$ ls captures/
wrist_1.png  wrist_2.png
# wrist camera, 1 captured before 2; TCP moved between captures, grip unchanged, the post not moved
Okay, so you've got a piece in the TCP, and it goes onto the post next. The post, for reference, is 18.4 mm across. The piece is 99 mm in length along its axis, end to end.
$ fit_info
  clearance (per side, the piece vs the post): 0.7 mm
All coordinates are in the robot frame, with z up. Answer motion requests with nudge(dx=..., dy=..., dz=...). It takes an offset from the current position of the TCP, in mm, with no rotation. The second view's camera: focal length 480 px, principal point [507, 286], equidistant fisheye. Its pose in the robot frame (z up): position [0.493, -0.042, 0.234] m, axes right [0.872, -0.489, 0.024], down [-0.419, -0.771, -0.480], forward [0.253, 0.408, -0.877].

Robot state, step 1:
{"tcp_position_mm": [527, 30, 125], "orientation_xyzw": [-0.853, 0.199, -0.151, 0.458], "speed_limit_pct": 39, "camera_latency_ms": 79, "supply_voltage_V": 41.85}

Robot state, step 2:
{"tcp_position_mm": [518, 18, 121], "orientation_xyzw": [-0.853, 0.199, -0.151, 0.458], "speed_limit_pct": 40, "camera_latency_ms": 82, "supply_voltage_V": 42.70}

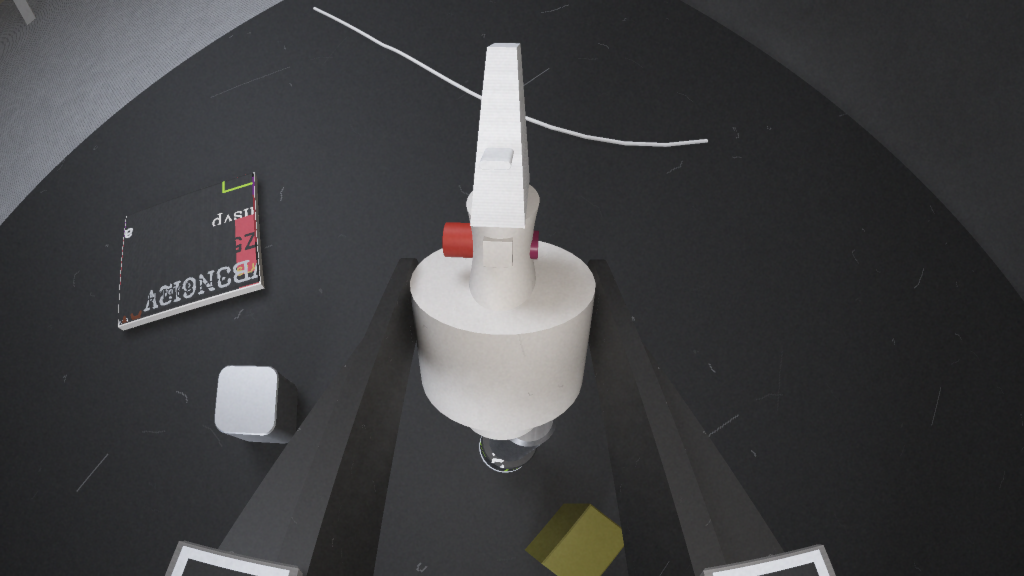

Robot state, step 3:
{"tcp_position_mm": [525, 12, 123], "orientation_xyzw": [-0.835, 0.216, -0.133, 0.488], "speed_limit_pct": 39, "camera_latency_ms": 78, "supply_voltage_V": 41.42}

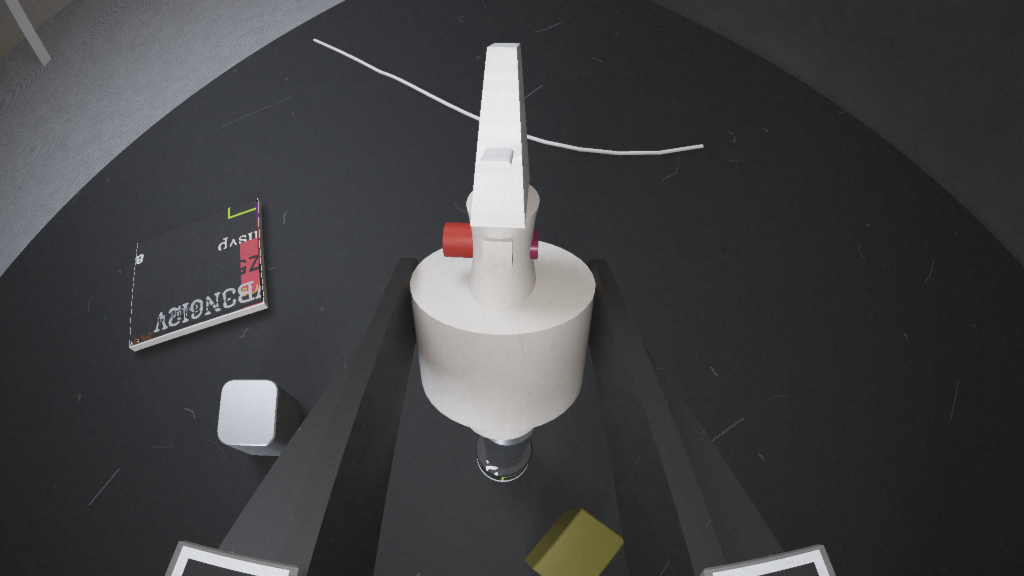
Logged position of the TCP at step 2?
[518, 18, 121]
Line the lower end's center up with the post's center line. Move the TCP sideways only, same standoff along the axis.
nudge(dx=2, dy=-1, dz=0)
